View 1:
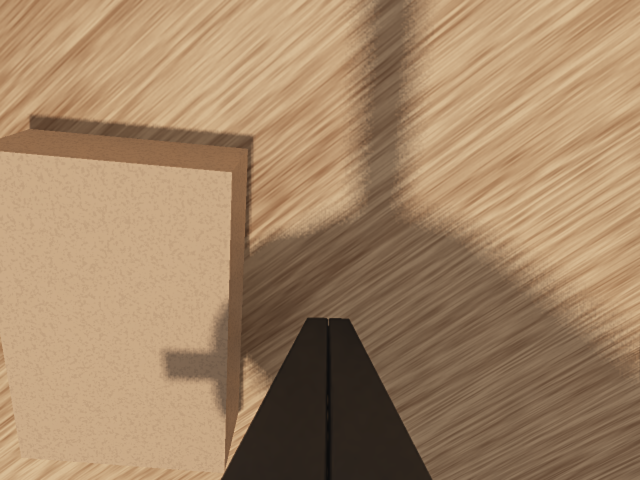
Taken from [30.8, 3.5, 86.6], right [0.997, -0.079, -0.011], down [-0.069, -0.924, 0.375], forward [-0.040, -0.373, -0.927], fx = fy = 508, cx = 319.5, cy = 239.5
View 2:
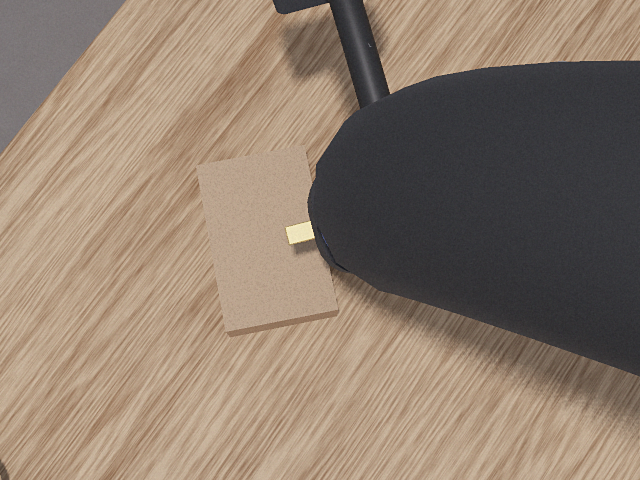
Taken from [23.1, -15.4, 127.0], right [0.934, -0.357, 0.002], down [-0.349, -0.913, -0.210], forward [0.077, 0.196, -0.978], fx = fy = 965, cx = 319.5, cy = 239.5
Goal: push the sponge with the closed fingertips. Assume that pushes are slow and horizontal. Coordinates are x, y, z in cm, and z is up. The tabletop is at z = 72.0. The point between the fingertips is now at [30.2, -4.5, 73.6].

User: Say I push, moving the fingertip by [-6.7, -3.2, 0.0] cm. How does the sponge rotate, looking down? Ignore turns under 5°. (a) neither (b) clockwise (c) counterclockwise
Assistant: b

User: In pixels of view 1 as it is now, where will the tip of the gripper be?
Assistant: [130, 424]

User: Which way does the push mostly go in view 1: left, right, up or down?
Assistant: left
